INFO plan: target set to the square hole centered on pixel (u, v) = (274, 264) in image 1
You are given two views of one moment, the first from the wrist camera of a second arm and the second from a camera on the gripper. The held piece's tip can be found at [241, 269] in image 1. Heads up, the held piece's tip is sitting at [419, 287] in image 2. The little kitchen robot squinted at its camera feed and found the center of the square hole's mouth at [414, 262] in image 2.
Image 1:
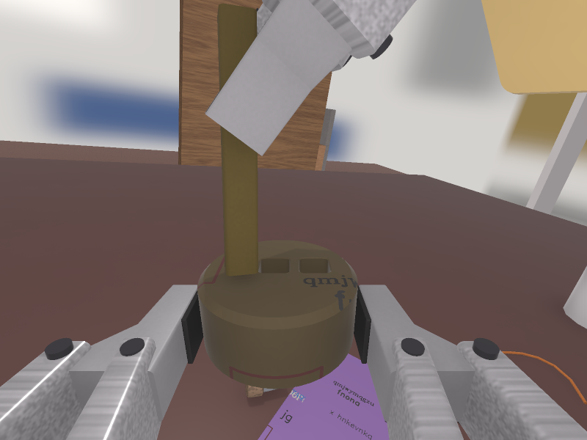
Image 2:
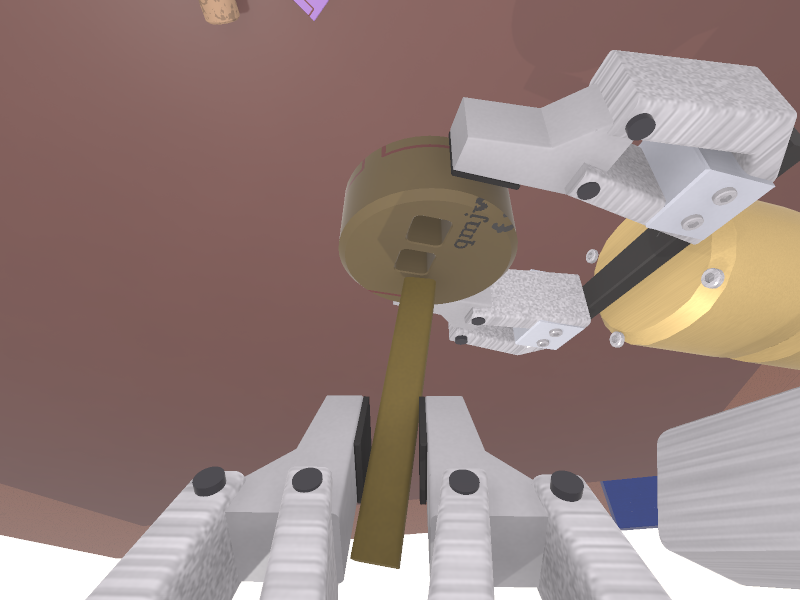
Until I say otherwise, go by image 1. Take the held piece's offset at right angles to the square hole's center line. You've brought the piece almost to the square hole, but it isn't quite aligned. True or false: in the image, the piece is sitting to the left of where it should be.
True

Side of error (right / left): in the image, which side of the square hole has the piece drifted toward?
Left

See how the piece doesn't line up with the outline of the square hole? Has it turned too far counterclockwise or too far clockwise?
counterclockwise

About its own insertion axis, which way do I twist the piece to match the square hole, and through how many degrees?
Clockwise, through 17 degrees.
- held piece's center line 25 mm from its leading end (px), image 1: [239, 179]
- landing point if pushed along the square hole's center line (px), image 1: [241, 272]
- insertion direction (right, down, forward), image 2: [0.02, -0.84, 0.54]

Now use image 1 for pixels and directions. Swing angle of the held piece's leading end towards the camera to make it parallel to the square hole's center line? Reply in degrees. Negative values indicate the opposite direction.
-8

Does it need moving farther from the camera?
Yes.

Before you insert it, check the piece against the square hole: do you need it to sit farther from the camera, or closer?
Farther
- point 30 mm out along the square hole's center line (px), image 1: [271, 162]
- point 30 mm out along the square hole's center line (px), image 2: [415, 374]
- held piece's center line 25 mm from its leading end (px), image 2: [406, 370]
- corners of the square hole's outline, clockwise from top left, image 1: [261, 257], [289, 257], [289, 272], [257, 272]
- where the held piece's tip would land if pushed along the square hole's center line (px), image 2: [419, 285]

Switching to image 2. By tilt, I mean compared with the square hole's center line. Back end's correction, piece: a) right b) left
a

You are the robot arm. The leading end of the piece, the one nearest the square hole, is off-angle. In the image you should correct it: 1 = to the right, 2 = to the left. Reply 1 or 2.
2
